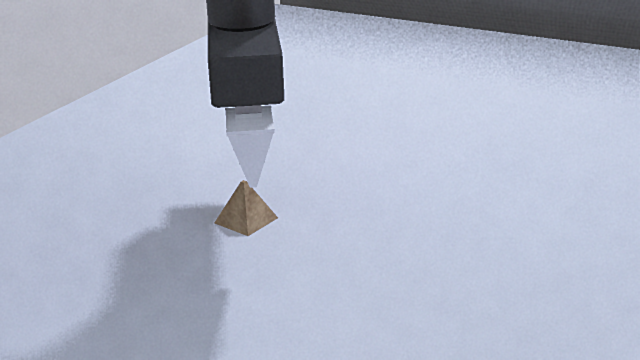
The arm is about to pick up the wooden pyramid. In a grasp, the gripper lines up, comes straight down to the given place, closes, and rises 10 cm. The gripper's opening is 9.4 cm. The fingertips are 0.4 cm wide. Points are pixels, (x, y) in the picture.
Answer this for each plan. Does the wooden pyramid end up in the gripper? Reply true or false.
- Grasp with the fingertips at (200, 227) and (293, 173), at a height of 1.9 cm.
true
